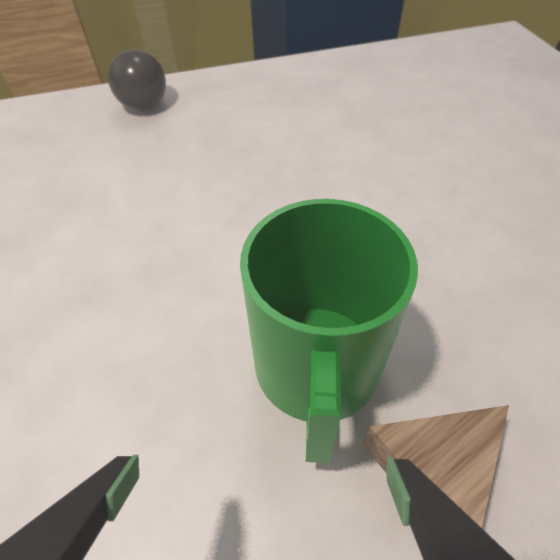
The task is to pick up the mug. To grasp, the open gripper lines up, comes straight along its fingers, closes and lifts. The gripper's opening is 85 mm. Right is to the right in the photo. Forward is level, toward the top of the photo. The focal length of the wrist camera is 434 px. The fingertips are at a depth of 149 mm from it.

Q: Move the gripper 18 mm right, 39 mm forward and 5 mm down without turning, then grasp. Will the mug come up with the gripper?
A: No.

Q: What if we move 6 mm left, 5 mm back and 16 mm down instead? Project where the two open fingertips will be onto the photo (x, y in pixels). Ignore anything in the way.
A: (132, 491) and (364, 494)

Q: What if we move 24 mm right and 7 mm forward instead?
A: (211, 443) and (452, 446)

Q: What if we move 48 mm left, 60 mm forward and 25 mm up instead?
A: (28, 286) and (247, 287)

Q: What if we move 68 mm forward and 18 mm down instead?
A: (178, 324) and (358, 324)

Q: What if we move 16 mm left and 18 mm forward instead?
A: (107, 414) and (336, 416)
